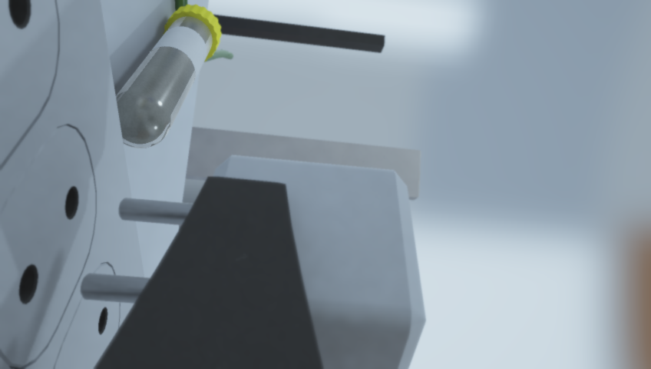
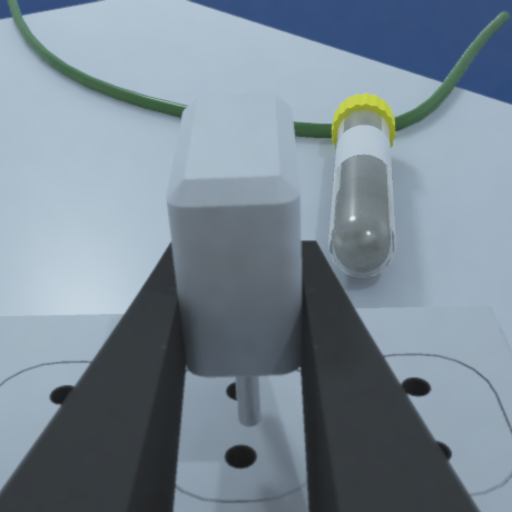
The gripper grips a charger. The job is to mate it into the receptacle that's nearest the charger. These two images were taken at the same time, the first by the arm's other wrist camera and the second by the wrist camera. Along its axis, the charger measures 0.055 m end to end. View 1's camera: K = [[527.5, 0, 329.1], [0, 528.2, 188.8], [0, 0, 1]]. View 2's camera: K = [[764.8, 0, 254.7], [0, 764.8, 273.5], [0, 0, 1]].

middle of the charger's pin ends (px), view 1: (104, 244)
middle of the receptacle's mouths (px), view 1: (52, 240)
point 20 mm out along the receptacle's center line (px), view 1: (169, 250)
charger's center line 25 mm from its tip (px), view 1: (244, 256)
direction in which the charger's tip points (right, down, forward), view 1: [-0.99, -0.09, -0.05]
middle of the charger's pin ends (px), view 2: (250, 386)
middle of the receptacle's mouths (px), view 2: (240, 421)
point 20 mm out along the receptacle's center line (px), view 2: (238, 344)
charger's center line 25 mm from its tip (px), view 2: (243, 284)
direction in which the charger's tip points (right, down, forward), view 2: [0.04, 0.82, 0.56]
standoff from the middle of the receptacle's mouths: 7.9 mm
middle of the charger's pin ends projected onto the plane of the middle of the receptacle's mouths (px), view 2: (250, 415)
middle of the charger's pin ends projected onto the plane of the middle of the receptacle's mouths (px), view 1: (58, 240)
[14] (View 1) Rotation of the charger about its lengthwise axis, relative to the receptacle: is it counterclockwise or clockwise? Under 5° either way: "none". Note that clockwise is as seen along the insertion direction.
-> none
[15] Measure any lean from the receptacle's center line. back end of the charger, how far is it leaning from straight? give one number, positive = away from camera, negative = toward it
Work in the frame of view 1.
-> -2°
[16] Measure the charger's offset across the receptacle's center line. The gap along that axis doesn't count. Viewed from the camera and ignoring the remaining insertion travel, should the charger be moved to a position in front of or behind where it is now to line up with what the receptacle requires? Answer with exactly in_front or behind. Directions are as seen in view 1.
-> in_front
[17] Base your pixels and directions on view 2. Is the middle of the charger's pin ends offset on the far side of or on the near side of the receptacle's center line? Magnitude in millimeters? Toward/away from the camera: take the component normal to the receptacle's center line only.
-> 1.9 mm to the far side
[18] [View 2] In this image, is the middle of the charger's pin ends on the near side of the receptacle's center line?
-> no
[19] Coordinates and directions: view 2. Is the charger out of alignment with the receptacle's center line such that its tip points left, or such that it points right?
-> right
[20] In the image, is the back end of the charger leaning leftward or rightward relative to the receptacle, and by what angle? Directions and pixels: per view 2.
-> Leftward, 2°
